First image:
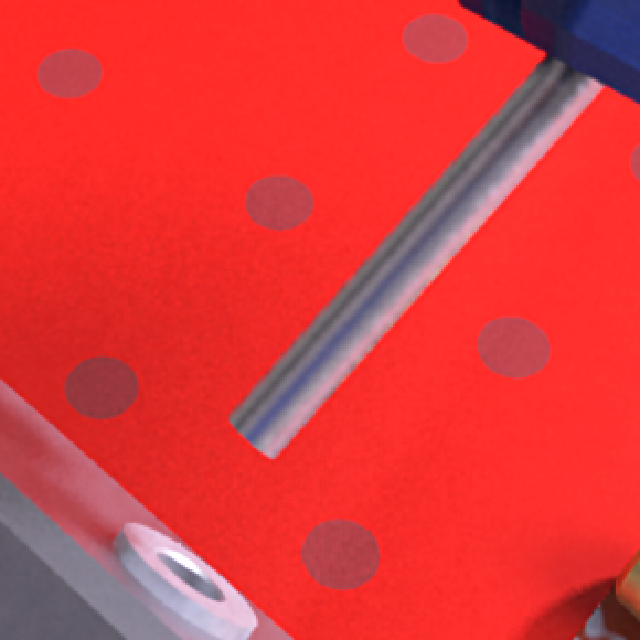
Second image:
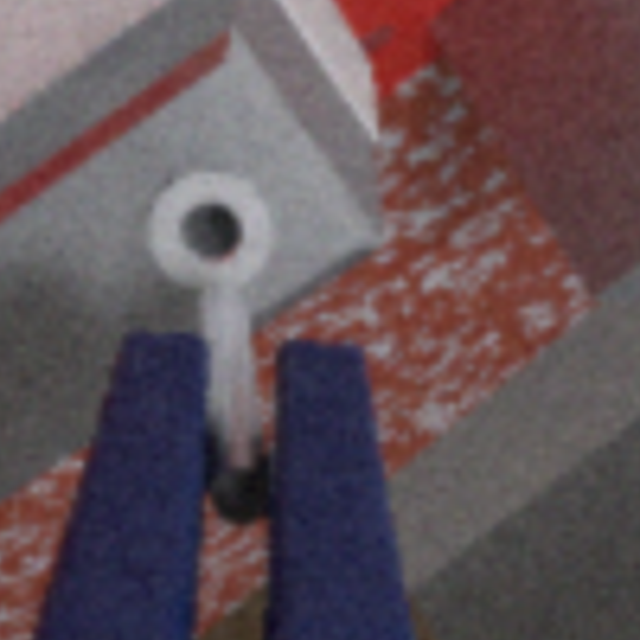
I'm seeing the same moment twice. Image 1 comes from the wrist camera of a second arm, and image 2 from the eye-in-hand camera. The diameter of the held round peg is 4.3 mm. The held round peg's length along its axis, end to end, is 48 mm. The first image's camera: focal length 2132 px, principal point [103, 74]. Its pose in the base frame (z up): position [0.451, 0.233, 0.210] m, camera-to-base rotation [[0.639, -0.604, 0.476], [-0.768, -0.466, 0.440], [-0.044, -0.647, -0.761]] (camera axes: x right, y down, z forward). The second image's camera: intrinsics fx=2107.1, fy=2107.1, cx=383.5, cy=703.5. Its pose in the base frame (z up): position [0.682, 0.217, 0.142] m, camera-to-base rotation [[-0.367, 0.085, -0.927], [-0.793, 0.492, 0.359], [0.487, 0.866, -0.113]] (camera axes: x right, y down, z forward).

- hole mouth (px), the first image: [190, 574]
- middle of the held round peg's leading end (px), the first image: [251, 436]
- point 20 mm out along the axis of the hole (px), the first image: [358, 341]
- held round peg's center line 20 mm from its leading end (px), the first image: [446, 215]
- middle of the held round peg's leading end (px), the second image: [221, 308]
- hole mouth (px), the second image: [211, 232]
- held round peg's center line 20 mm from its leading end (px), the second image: [228, 375]
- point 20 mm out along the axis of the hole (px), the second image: [202, 307]
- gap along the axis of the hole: 10.7 mm
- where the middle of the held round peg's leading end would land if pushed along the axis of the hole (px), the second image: [225, 268]
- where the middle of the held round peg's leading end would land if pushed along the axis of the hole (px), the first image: [160, 563]

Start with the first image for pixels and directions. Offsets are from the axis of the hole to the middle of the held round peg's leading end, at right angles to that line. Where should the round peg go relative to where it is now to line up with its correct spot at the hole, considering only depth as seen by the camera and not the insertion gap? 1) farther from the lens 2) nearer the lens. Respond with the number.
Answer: 1

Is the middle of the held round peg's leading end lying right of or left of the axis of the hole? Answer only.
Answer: left

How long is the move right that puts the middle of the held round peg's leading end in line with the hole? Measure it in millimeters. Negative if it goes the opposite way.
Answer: 2.1

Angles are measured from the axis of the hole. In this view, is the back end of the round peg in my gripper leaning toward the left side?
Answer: No
